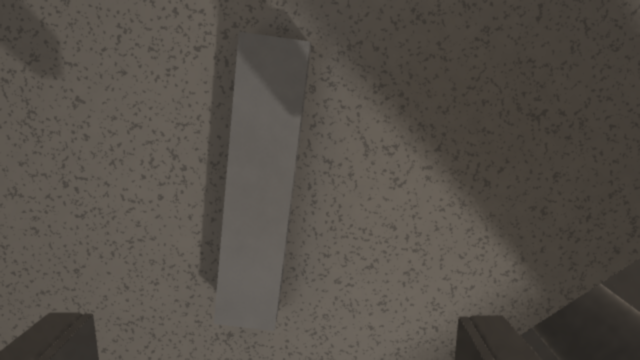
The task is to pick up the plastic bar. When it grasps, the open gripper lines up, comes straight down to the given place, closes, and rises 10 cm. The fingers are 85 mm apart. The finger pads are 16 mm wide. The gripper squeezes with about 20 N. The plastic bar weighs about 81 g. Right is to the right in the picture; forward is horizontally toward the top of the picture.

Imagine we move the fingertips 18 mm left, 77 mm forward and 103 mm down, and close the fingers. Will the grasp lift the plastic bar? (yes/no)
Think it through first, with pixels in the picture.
Open fingertips: [156, 40] and [354, 42]
Their height above the table: 9 mm
Way in: clear.
The fingers overlap it by 15 mm from their tips.
Width at the pads: 28 mm
Once gripped, the pads press on it head-on.
Weight: about 81 g
Center of mass: [261, 186], 63 mm horizontally from the middle of where it's gripped
The pads can hold that.
Answer: yes

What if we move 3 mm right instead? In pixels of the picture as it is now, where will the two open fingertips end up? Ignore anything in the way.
[109, 343] and [466, 345]
